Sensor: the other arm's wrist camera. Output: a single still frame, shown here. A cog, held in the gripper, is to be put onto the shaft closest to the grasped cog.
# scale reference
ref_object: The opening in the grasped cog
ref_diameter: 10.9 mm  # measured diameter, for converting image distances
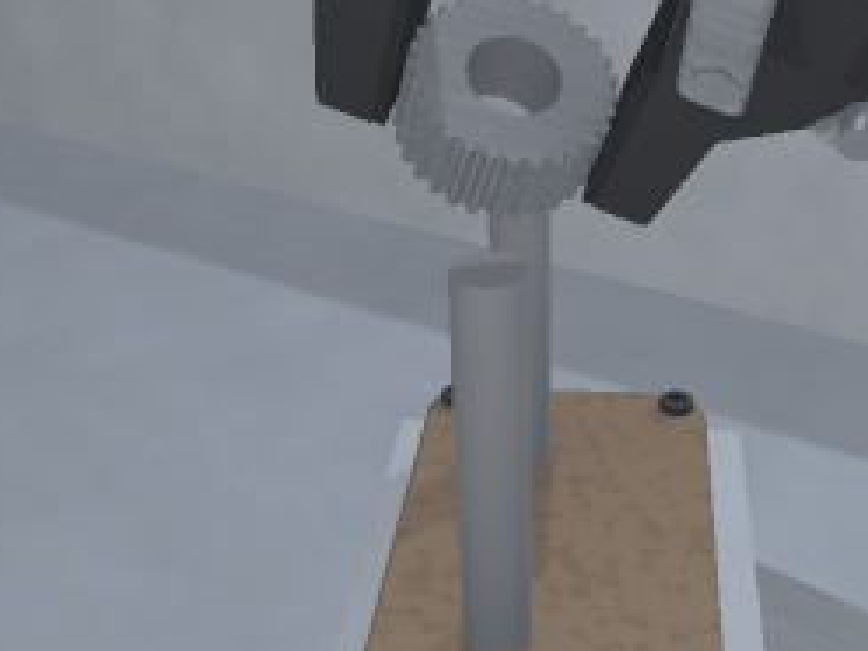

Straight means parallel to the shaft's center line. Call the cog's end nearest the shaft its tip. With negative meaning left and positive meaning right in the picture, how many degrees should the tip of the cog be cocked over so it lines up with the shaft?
12.4°
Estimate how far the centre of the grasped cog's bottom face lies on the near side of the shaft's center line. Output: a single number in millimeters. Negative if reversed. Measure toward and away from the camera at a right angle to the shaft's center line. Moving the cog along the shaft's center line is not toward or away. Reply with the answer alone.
-4
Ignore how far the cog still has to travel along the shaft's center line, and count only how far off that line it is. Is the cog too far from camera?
Yes
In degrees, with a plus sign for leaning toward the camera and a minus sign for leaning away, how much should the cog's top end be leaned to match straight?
-32.4°
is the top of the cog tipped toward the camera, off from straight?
yes
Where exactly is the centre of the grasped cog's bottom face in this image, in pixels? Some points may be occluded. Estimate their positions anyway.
(495, 132)
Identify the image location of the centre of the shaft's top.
(488, 269)
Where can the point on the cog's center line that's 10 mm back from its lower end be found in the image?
(513, 78)
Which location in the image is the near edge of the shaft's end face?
(488, 288)
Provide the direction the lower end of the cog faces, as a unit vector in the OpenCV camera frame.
[-0.21, 0.44, 0.87]
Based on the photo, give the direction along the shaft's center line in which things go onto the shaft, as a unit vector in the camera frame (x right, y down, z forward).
[0.01, 0.86, 0.52]
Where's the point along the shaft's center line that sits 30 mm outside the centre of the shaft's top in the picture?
(482, 23)
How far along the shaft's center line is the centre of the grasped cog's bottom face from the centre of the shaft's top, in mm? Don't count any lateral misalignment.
16 mm
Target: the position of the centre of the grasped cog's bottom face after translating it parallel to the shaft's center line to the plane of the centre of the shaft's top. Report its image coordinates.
(497, 255)
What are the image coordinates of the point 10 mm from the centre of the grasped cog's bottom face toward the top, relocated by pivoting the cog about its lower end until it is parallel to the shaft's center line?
(493, 48)
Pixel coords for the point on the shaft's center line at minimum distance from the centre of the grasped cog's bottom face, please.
(485, 144)
